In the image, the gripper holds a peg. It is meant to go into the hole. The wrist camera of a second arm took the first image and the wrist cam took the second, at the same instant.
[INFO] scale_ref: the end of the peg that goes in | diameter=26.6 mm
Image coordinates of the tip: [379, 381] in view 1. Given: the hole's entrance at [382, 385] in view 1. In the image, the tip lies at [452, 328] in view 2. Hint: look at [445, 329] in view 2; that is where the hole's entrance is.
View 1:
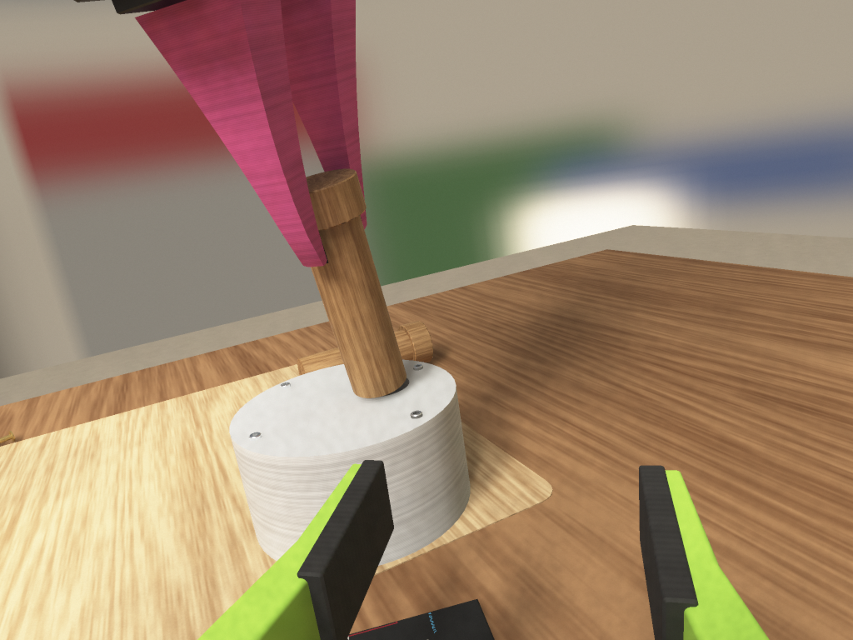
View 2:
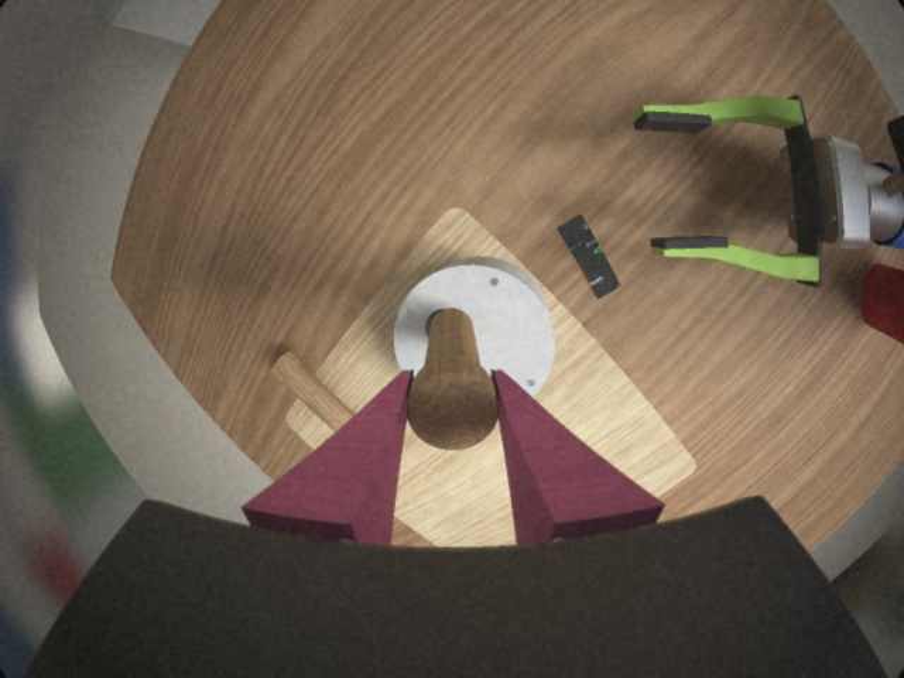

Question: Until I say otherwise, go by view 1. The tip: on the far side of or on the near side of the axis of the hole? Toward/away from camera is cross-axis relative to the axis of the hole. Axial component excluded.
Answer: Near side
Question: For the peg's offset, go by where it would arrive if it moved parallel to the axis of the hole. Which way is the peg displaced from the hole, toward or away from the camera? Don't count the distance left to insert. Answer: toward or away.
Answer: toward
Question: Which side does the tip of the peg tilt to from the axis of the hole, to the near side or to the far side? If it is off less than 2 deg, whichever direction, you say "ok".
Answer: Far side
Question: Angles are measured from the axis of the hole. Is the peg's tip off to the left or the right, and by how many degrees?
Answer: The right, 6°
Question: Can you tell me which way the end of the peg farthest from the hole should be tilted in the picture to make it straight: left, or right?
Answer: Right
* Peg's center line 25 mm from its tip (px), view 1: [365, 336]
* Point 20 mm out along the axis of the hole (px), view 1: [375, 347]
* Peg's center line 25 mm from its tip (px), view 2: [452, 342]
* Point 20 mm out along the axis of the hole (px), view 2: [437, 339]
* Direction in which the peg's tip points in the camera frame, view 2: [0.00, -0.34, 0.94]
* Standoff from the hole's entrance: 5 mm
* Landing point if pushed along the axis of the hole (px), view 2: [453, 326]
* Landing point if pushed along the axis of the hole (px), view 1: [381, 390]
